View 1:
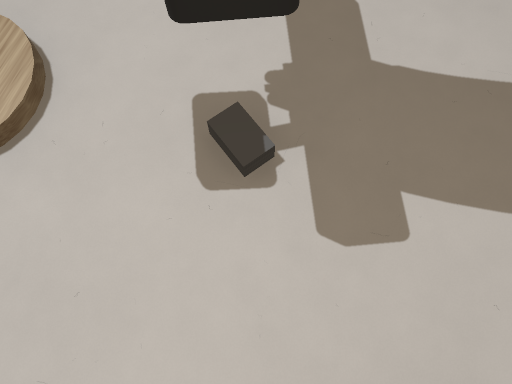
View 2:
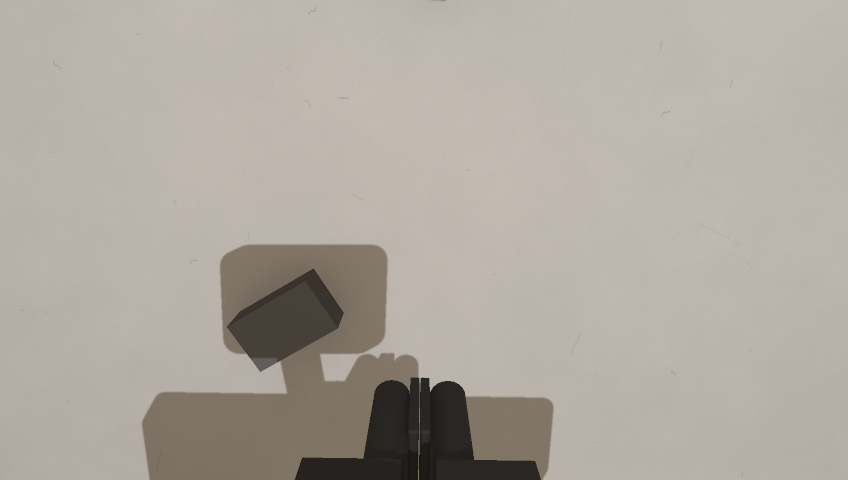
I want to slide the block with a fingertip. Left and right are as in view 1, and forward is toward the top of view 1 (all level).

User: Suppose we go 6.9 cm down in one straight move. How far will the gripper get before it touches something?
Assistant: About 6.3 cm
